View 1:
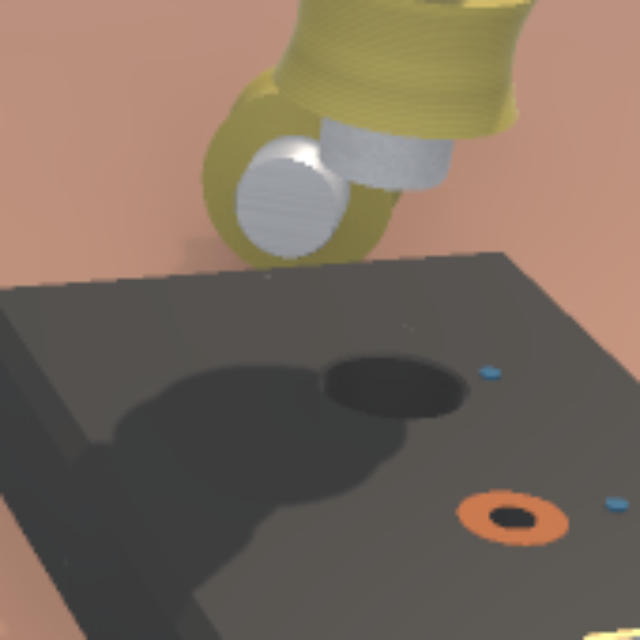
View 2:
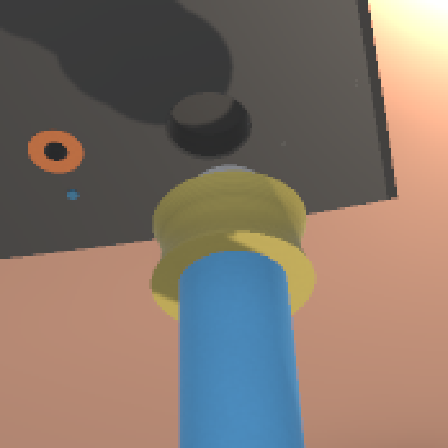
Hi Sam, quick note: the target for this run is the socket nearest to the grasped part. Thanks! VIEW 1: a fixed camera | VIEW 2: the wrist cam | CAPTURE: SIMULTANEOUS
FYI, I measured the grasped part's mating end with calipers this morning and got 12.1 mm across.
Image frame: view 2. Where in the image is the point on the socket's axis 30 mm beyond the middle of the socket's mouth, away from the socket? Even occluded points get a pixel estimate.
[208, 252]

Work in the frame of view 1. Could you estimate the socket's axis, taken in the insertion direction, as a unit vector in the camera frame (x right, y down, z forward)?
[-0.07, 0.80, 0.60]

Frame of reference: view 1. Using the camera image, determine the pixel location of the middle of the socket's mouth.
[393, 384]

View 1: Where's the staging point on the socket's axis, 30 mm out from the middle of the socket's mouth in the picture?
[433, 72]

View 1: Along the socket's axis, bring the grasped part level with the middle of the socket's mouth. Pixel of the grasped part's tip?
[357, 370]

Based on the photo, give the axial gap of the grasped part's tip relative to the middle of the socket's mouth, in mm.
20.2 mm

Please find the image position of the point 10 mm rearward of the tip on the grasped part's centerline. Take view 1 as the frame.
[401, 58]

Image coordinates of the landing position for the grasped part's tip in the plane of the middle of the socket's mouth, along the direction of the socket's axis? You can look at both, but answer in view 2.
[225, 112]

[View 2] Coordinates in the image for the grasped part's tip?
[228, 192]

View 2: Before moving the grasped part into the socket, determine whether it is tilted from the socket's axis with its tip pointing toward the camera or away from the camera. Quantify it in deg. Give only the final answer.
Toward, 4°

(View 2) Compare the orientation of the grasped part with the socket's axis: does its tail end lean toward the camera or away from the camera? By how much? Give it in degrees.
Away, 4°

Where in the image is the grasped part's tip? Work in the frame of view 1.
[381, 167]

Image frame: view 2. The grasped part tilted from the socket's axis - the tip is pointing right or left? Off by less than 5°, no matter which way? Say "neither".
neither

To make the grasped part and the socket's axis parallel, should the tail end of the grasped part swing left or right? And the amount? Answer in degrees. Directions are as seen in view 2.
Left, 1°

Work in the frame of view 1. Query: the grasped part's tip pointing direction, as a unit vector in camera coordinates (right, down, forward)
[-0.14, 0.81, 0.57]

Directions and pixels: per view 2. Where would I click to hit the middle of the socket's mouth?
[208, 126]

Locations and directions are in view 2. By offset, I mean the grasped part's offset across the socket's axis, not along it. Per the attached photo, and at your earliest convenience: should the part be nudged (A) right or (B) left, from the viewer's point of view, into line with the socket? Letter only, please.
B

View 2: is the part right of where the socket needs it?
yes

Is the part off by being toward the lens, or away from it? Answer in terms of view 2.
Toward the lens, 2.9 mm.

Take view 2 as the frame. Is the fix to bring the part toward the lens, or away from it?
Away from the lens, 2.9 mm.
